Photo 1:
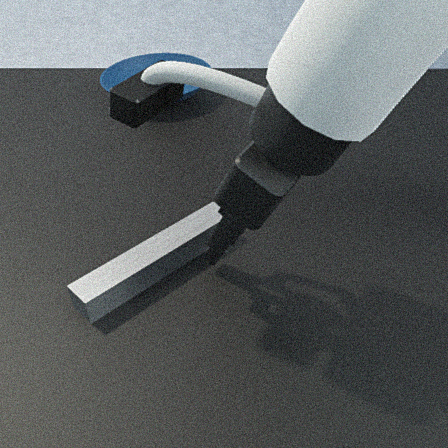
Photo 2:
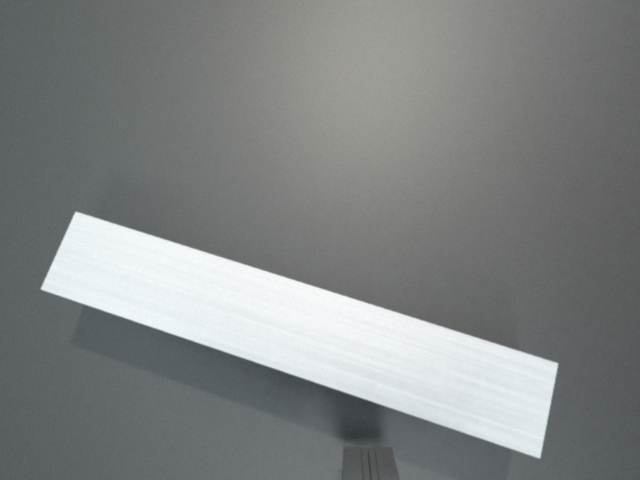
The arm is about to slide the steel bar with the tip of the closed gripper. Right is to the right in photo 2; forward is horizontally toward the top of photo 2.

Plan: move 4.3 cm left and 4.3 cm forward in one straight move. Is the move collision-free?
No

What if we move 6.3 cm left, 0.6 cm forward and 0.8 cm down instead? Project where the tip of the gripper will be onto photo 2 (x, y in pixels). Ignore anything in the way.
(179, 432)

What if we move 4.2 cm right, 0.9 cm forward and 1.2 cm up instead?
(516, 444)
